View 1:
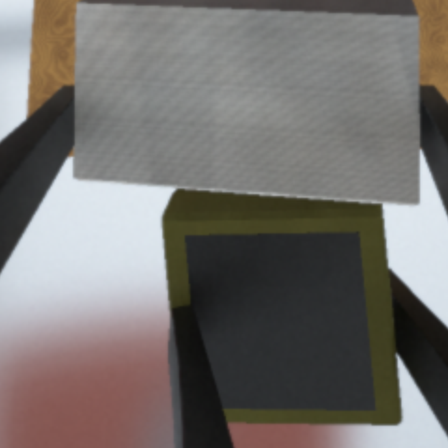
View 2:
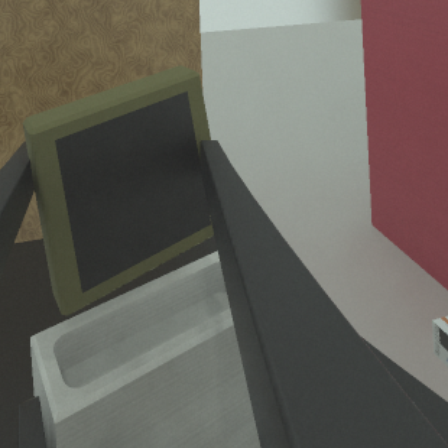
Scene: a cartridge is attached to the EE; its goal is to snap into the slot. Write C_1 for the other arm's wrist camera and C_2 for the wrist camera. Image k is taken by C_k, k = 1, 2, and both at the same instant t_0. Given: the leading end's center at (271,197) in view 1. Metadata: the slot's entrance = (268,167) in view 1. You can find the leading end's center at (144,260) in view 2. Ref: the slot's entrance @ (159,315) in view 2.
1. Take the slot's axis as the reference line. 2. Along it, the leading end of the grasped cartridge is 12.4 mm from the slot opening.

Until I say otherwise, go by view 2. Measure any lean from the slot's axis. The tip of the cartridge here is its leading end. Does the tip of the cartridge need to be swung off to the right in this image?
No.
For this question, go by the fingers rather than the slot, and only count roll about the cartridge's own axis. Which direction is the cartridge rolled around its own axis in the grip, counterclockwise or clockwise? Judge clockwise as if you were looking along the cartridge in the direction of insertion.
counterclockwise
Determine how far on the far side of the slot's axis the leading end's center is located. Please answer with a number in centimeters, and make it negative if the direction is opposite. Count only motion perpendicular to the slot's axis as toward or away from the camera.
0.7
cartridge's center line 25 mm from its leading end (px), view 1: (280,290)
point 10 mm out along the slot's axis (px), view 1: (268,206)
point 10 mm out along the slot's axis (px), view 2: (156,283)
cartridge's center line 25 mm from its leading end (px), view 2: (131,184)
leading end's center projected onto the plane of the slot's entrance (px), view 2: (147,298)
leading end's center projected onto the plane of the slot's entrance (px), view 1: (272,151)
